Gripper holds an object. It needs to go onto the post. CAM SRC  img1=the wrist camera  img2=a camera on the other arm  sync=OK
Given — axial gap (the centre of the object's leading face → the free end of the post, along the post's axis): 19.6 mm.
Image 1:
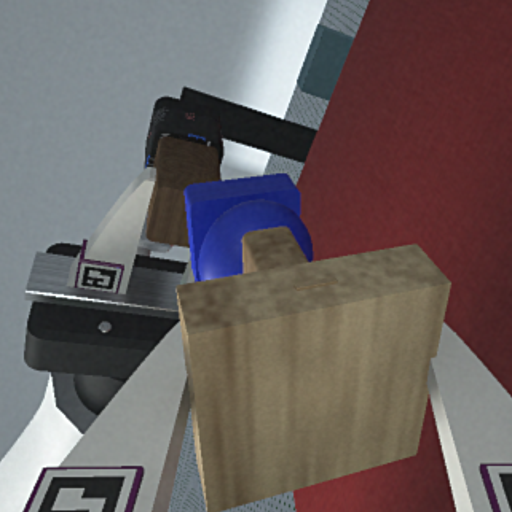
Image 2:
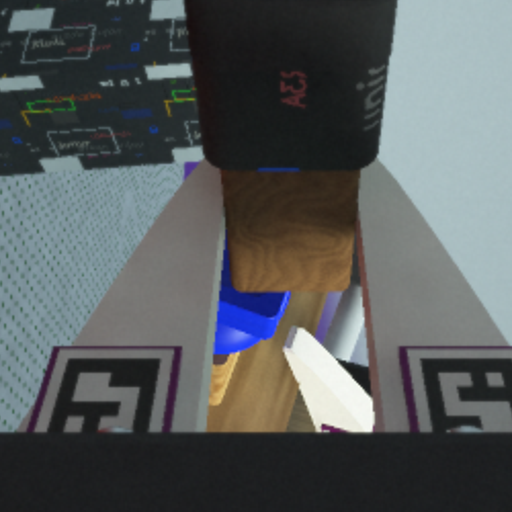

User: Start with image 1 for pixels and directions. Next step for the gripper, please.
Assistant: Swing the object's back end 8 deg left and 3 deg to the far side, pivoting on its leading end. Twist it 18 deg clockwise, as seen from its back end. Shift the object 17.4 mm left and 10.4 mm to the far side. Then guide it straight on.
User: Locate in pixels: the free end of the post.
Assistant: [184, 220]
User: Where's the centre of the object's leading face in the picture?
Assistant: [239, 223]
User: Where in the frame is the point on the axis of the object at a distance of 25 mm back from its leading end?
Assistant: [260, 269]
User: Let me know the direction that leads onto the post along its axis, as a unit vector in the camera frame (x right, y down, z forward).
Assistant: [-0.18, -0.58, 0.79]
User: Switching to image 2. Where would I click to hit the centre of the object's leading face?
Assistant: [233, 235]
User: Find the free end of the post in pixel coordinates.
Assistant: [290, 241]
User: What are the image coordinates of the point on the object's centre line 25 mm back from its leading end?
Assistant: [227, 285]
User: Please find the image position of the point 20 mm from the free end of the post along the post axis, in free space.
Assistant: [290, 296]
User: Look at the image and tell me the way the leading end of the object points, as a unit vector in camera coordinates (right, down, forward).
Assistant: [0.12, -0.68, -0.73]
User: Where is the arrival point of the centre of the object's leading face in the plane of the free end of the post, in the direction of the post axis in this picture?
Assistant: [228, 181]
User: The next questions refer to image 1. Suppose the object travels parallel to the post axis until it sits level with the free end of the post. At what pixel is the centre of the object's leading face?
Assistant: [234, 190]
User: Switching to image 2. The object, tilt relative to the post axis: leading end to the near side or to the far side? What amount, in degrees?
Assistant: 6 deg to the near side
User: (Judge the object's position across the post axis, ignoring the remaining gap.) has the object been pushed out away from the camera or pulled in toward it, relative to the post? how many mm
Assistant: pushed out away from the camera, 16.2 mm
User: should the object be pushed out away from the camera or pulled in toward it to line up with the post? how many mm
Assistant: pulled in toward the camera, 16.2 mm
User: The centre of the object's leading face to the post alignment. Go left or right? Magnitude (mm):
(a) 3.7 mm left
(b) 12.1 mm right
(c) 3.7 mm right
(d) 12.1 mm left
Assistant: b
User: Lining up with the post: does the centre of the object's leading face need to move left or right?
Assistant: right
